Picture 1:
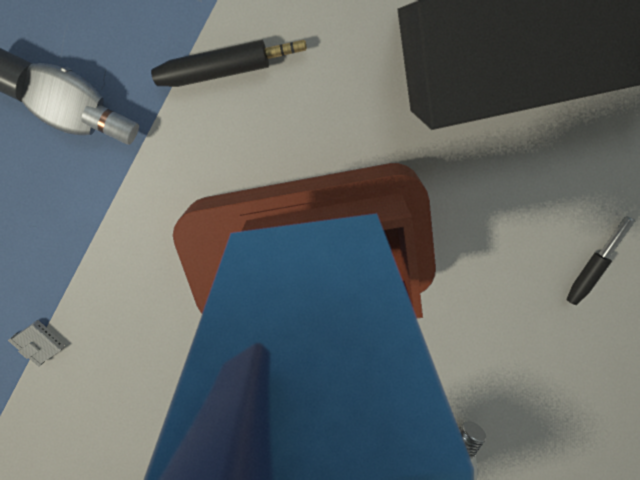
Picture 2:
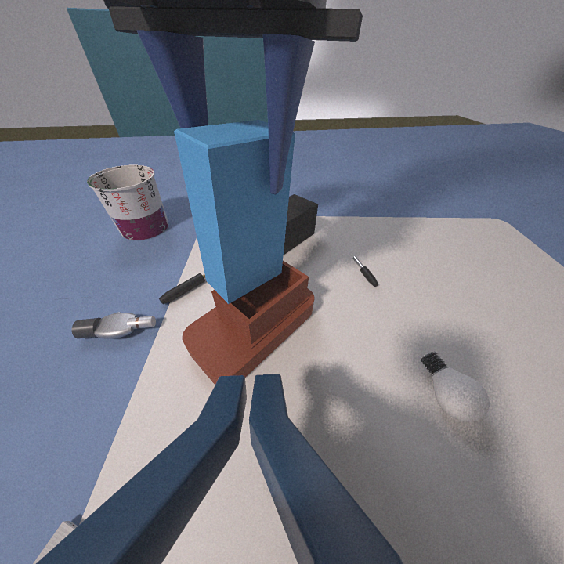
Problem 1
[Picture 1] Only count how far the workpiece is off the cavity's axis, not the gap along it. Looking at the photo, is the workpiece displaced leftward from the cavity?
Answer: Yes
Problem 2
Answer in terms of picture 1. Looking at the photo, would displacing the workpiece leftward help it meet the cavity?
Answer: No
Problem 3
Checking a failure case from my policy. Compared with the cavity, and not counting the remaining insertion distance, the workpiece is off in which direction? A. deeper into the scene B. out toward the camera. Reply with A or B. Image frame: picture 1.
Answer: B
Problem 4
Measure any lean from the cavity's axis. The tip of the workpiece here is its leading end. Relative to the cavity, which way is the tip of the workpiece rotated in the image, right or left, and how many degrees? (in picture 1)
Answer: Left, 2.9 degrees
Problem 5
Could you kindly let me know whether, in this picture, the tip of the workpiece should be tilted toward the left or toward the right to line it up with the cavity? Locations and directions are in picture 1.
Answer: The tip should be tilted toward the right.
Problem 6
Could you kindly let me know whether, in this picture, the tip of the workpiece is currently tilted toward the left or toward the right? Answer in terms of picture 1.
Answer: The tip is tilted toward the left.
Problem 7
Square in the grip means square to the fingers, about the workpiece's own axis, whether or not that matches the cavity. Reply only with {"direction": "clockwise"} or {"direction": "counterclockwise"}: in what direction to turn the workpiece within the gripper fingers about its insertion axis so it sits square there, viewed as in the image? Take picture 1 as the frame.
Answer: {"direction": "counterclockwise"}
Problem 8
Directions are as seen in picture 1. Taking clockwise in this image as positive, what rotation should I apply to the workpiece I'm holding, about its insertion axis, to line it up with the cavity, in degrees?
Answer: -3.5°
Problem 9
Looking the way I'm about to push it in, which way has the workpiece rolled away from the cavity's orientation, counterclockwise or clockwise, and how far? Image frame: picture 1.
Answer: Clockwise, 3.5°.
